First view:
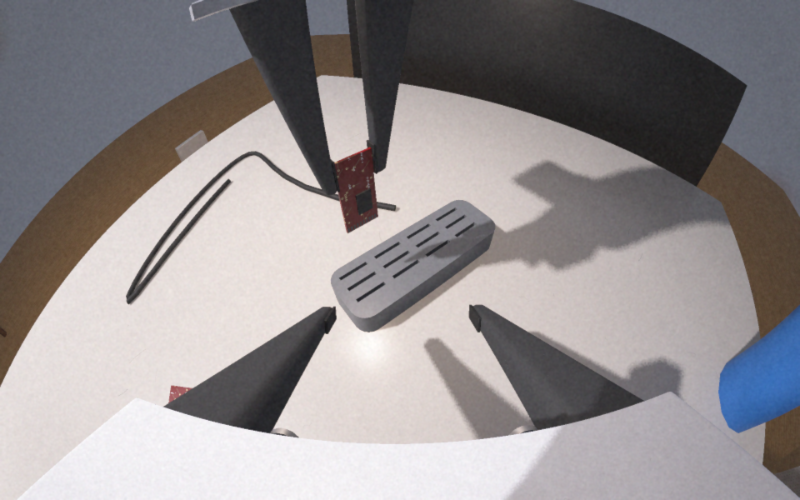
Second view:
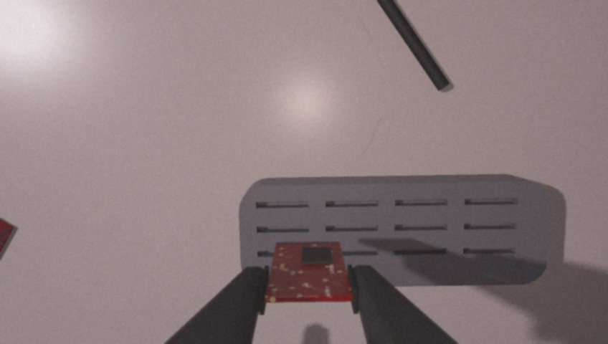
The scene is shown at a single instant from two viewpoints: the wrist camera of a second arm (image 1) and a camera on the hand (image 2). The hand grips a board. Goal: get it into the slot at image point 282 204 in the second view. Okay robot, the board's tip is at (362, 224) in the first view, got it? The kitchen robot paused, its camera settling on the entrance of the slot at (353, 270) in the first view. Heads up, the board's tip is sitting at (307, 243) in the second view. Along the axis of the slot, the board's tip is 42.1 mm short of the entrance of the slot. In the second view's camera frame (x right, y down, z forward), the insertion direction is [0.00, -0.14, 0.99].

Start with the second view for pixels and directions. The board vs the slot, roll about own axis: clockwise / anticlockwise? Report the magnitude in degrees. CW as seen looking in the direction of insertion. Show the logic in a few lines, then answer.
Across its leading end, its midline runs from (276, 244) to (339, 243)
Matched to the slot, that would run from (276, 244) to (339, 243)
So it's rolled about 0°
=> 0 degrees
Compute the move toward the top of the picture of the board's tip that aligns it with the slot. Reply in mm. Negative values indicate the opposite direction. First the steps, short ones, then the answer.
Leading end at (307, 243), slot at (282, 204)
Gap along the axis ≈ 42.1 mm
Pushed straight in, it lands at (307, 215)
Its miss has a component of 10.5 px toward the bottom of the picture
Scale that way ≈ 2.33 px/mm
Offset = 10.5 / 2.33 = 4.5 mm
=> 4.5
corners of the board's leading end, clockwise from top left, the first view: (346, 232), (376, 215), (378, 217), (347, 233)
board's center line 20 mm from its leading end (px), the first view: (358, 198)
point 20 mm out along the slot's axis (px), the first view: (348, 252)
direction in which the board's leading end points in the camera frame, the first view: [0.02, 0.63, 0.77]
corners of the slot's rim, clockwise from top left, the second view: (255, 202), (308, 201), (308, 207), (255, 208)
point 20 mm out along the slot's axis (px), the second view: (279, 215)
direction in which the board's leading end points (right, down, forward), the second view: [0.00, -0.14, 0.99]
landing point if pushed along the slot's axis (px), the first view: (369, 267)
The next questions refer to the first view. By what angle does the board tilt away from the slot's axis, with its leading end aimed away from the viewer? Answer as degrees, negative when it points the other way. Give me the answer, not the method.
0
